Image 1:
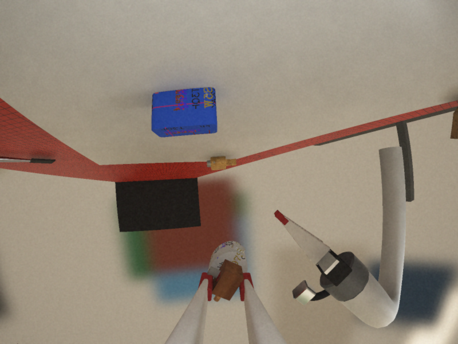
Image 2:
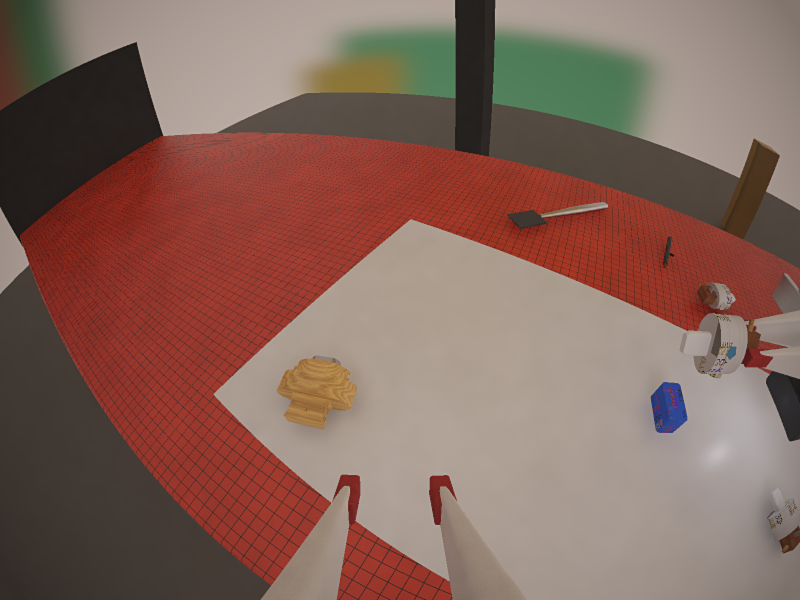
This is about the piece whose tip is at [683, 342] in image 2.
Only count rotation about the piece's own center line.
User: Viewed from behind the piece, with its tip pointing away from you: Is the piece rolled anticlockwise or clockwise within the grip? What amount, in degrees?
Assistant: Clockwise, 27°
